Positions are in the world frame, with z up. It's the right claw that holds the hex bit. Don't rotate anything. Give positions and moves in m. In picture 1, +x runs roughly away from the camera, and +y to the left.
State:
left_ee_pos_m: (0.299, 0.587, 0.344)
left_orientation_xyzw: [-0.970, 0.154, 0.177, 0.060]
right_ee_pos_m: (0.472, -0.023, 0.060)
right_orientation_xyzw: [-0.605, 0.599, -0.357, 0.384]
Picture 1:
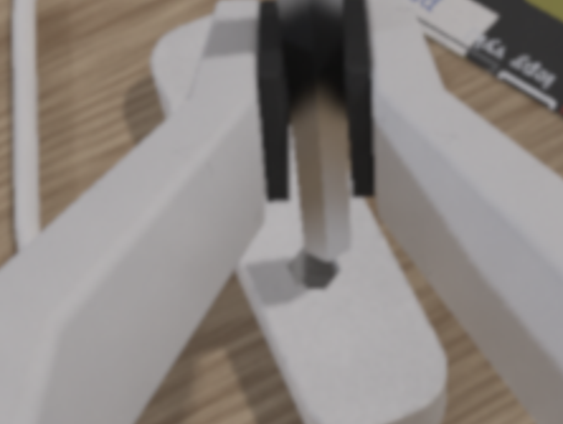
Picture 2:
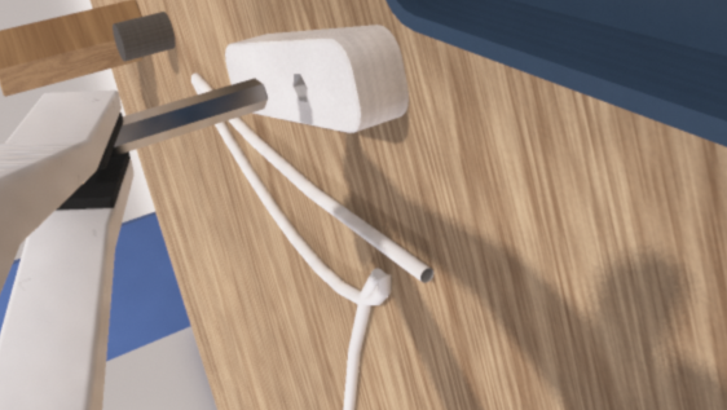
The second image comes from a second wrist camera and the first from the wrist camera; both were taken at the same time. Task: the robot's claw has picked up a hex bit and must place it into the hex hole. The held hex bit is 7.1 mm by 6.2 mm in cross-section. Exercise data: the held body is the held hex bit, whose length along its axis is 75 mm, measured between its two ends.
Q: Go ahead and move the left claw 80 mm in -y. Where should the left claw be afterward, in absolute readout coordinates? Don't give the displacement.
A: (0.299, 0.507, 0.344)
